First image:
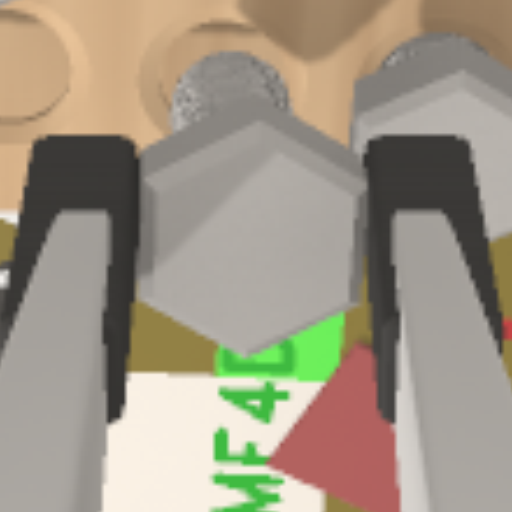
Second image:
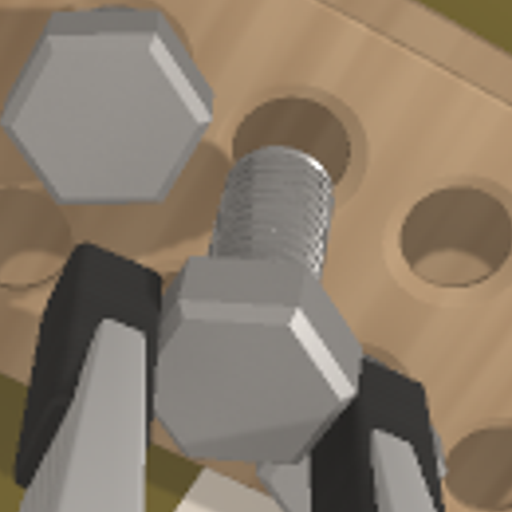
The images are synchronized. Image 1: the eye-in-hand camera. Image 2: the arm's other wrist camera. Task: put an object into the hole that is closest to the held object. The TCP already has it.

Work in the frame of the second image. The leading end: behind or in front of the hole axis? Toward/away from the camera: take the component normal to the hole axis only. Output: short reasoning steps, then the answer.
The second image: leading end at (280, 190), hole at (291, 155)
The first image: leading end at (229, 105), hole at (222, 83)
Let g be the gap along the axis, d the offset away from the second image's camera, and s the offset to the right in the second image
s ≈ -1.4 mm
In the second image it looks 3.7 mm out along the axis: 0.42 g + 0.91 d + 0.01 s = 3.7
In the first image it looks 2.2 mm out along the axis: 0.48 g - 0.75 d + 0.46 s = 2.2
Solving: g = 7.1 mm, d = 0.8 mm
Final answer: Behind
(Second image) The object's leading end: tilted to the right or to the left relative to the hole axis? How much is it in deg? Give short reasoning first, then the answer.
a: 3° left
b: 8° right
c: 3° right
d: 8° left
Leading end at (280, 190)
30 mm back along its center line: (244, 362)
If it were straight, that would be at (287, 333)
The difference has a component of 44.5 px to the left
At about 10.75 px/mm, that's 44.5 / 10.75 = 4.1 mm
Its tail end leans asin(4.1 / 30) = 8° that way, so its leading end points to the right
Final answer: b
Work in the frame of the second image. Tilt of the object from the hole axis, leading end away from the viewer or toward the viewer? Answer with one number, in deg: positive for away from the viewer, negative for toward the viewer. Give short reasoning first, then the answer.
Leading end at (280, 190)
30 mm back along its center line: (244, 362)
If it were straight, that would be at (287, 333)
The difference has a component of 29.1 px away from the viewer
At about 9.2 px/mm, that's 29.1 / 9.2 = 3.2 mm
Its tail end leans asin(3.2 / 30) = 6° that way, so its leading end points toward the viewer
Final answer: -6
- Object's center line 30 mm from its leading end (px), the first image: (250, 226)
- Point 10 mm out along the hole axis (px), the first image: (221, 132)
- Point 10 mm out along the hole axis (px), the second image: (293, 195)
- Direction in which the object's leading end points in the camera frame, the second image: [0.13, -0.63, 0.77]
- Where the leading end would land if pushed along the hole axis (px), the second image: (278, 162)
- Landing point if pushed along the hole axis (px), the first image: (230, 71)
